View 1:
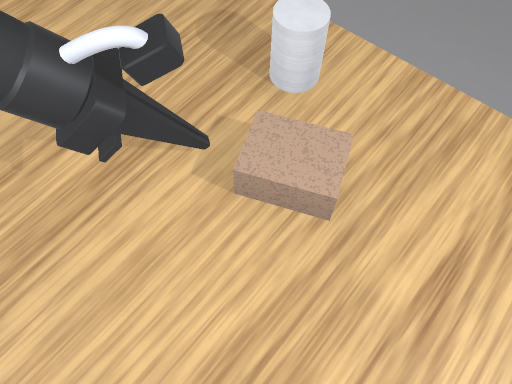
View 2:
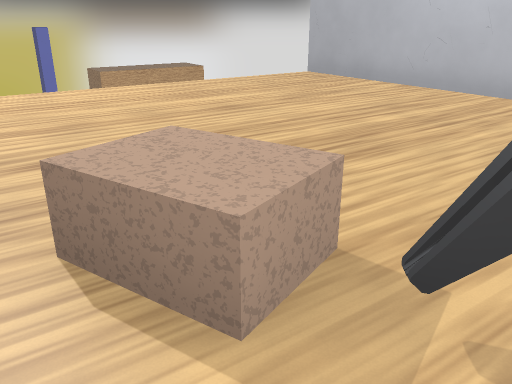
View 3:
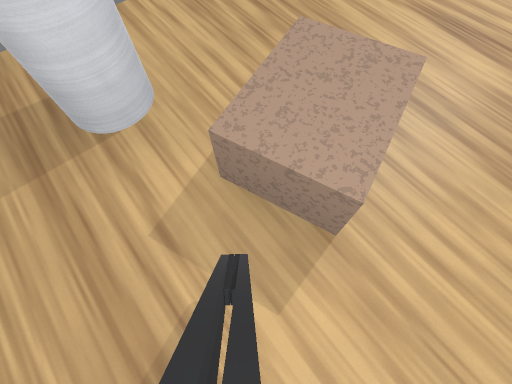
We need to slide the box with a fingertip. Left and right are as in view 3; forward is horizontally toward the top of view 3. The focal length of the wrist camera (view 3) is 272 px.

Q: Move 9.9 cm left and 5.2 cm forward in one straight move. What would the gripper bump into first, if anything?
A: Nothing

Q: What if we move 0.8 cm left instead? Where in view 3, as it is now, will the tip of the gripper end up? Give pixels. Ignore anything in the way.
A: (216, 260)
